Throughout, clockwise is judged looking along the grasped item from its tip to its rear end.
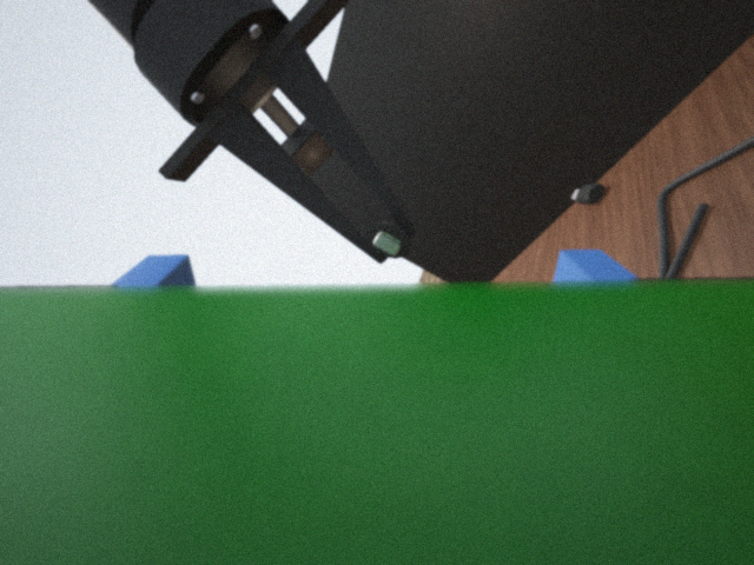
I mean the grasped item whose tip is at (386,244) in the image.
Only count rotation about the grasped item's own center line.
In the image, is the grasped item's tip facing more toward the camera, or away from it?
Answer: toward

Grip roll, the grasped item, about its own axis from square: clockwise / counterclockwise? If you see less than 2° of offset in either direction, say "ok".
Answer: counterclockwise
